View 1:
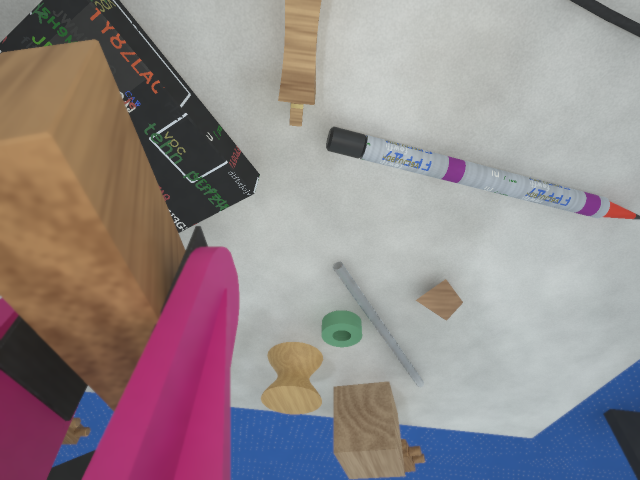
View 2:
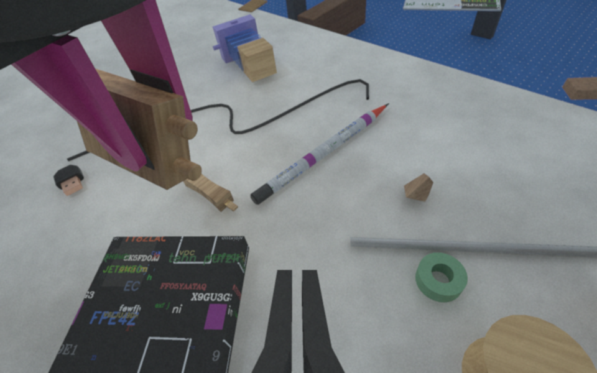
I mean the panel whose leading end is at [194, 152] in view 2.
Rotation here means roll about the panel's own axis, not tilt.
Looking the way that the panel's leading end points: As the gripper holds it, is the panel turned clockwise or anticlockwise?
Anticlockwise
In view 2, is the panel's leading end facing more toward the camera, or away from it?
Toward
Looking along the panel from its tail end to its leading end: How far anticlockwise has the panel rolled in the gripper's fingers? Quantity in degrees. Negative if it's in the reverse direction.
19.2
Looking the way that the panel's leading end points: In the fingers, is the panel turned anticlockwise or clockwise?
Anticlockwise
